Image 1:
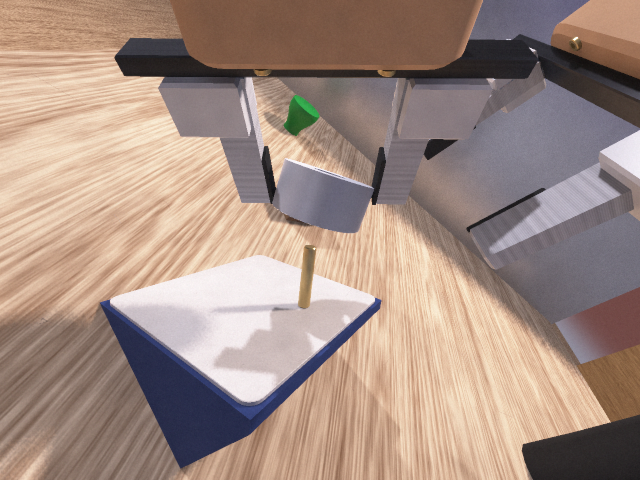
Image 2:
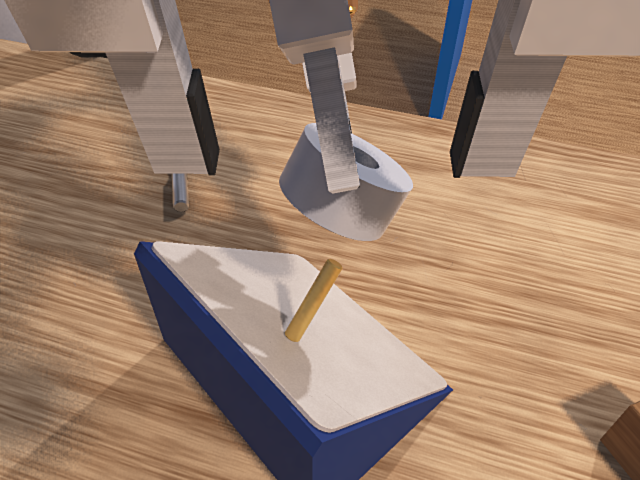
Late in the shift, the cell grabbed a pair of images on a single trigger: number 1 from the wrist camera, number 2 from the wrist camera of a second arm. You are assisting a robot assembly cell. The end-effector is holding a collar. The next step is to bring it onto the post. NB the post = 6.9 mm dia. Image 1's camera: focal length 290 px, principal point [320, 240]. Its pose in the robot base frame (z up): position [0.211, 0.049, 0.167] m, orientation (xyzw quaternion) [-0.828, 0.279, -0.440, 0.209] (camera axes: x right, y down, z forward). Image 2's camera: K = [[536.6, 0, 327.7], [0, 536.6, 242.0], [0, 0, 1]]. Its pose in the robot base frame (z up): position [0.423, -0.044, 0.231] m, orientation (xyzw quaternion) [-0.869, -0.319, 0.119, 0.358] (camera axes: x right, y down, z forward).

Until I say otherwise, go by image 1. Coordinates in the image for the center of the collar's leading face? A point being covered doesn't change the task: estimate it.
[315, 216]
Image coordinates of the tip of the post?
[310, 246]
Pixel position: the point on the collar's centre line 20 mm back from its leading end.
[329, 175]
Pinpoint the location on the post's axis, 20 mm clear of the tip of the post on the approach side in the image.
[314, 209]
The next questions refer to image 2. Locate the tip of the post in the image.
[335, 262]
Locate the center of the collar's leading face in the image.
[332, 204]
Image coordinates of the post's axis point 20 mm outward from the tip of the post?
[361, 218]
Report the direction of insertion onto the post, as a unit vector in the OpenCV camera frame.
[-0.48, 0.84, 0.25]
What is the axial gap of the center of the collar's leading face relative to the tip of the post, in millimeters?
19 mm
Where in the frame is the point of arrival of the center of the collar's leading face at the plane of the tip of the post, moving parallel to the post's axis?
[307, 247]
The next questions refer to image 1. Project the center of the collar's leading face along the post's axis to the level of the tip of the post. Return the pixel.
[311, 253]
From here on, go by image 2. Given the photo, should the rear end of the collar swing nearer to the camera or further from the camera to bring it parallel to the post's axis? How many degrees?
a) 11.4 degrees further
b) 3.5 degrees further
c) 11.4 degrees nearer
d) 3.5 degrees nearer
a
